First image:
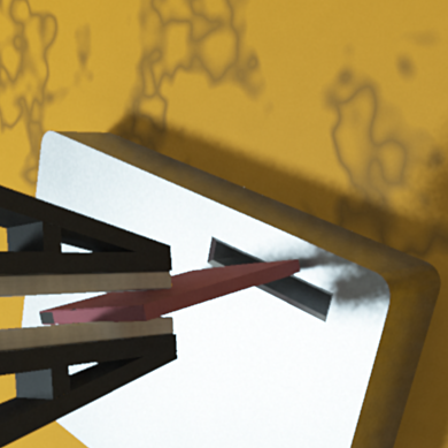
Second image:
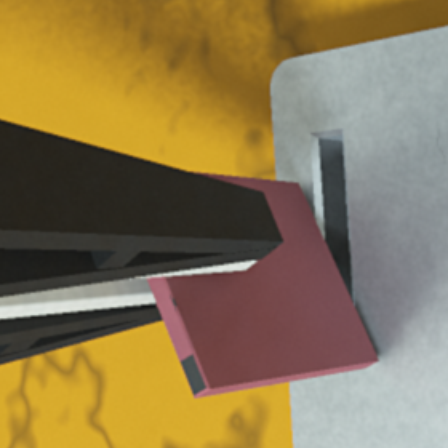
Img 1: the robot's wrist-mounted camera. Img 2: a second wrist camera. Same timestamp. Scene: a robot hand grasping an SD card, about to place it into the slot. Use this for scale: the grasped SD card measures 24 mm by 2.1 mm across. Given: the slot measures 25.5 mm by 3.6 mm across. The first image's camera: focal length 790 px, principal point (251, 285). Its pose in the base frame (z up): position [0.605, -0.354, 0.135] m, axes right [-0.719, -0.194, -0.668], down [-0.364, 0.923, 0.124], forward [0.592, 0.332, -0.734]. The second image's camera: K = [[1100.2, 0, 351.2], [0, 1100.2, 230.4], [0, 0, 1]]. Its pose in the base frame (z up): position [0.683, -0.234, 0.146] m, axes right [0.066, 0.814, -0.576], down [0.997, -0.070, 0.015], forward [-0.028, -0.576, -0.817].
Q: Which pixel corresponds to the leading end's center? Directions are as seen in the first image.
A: (244, 270)
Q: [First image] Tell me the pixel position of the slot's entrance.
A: (265, 276)
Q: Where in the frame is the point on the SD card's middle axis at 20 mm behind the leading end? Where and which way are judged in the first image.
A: (153, 296)
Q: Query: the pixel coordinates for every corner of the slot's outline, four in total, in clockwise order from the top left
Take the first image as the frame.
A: (213, 240), (328, 295), (323, 317), (209, 260)
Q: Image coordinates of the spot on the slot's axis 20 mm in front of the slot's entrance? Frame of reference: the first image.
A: (175, 292)
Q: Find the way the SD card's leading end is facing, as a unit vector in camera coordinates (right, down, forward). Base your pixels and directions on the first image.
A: [0.66, -0.21, 0.72]
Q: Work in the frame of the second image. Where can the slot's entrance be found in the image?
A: (333, 241)
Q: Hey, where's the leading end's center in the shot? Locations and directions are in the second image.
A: (332, 273)
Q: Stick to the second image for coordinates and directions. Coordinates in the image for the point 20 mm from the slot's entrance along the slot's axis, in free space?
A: (222, 245)
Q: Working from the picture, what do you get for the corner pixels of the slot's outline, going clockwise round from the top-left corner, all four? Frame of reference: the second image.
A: (314, 138), (338, 134), (352, 347), (328, 347)
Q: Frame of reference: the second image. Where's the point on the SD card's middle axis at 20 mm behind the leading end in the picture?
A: (231, 276)
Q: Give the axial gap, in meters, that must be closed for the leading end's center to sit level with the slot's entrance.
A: 0.0010 m
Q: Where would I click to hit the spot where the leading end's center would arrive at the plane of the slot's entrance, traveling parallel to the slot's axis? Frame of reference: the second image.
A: (337, 273)
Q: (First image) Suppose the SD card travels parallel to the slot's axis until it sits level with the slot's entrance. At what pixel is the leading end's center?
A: (248, 269)
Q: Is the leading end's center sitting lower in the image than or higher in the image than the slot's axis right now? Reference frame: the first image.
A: higher
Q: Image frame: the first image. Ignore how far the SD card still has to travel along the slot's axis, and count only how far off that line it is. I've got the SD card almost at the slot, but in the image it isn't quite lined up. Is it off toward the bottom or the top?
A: top
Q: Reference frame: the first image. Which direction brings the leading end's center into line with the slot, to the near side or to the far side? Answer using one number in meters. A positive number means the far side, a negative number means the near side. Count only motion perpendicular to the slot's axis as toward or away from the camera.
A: -0.0035
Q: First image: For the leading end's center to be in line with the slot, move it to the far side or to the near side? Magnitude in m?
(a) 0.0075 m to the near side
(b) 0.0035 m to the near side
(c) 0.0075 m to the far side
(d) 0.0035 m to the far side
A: b
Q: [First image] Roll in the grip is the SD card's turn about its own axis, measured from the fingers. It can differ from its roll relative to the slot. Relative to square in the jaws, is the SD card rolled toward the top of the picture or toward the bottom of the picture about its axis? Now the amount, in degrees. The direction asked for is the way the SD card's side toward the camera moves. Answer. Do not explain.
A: 0°
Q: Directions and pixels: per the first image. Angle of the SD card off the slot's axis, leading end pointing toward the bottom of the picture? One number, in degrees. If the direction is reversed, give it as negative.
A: -5
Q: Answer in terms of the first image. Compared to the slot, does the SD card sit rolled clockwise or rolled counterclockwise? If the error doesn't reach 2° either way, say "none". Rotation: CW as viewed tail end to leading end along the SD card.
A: counterclockwise
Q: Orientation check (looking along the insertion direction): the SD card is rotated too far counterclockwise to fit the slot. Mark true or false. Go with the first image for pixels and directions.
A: True
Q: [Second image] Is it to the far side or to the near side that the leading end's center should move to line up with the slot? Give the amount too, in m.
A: 0.0002 m to the far side
